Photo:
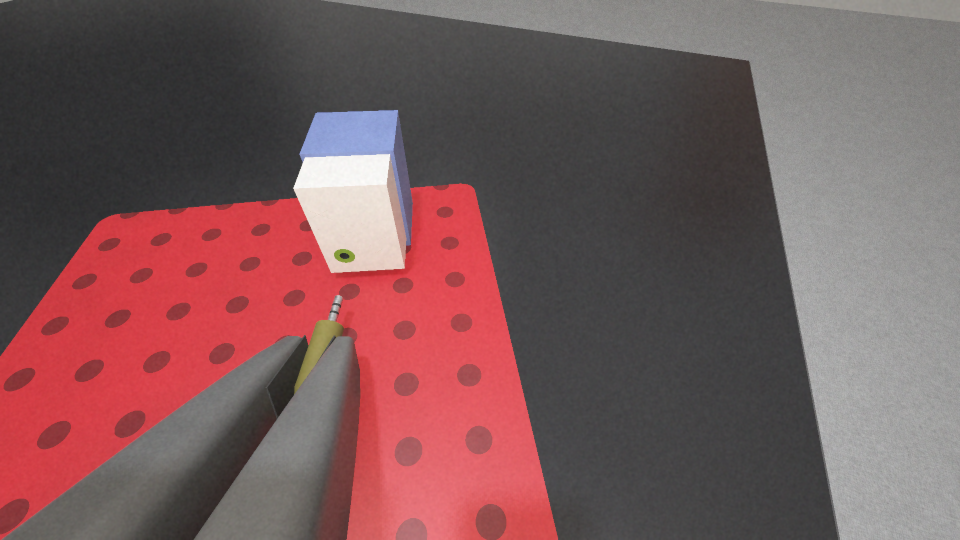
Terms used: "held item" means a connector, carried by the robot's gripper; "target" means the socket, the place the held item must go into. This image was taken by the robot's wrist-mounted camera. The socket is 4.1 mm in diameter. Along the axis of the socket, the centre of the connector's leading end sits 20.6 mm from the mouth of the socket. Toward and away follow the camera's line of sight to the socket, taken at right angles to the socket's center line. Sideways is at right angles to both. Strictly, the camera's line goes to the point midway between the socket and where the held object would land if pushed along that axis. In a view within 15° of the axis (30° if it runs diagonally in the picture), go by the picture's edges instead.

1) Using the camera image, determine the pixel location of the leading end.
[339, 296]
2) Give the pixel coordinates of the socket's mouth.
[344, 255]
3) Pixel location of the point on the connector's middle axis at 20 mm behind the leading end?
[325, 340]
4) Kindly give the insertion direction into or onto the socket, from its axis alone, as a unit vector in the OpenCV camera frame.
[-0.09, -0.76, 0.65]
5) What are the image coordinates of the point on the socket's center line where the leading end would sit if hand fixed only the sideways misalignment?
[337, 293]
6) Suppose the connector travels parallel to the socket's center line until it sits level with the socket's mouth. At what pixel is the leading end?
[346, 259]
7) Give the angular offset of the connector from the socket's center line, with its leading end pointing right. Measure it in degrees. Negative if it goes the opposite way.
5
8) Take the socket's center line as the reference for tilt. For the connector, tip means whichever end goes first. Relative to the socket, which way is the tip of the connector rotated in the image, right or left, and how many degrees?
Right, 5 degrees
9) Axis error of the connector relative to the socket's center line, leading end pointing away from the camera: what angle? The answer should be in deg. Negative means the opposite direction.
-4
